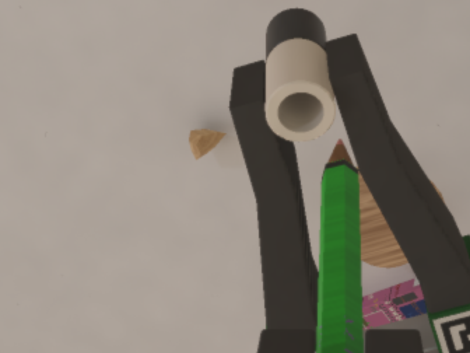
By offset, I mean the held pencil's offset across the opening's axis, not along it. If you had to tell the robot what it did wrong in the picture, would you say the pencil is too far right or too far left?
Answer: I'd say it's too far right.

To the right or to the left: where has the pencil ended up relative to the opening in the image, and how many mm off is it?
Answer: To the right, 8.1 mm

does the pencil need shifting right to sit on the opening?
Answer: no

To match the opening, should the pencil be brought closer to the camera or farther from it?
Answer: Closer

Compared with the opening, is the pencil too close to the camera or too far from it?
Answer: Too far

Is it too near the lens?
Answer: No

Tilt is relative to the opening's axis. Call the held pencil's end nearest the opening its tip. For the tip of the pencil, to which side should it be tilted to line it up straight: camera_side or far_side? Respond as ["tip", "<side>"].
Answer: ["tip", "far_side"]

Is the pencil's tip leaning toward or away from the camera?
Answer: It's leaning toward the camera.

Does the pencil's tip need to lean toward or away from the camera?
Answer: It needs to lean away from the camera.

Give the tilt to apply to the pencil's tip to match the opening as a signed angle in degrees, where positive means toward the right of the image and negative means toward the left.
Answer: -4°

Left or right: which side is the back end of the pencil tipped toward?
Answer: Left
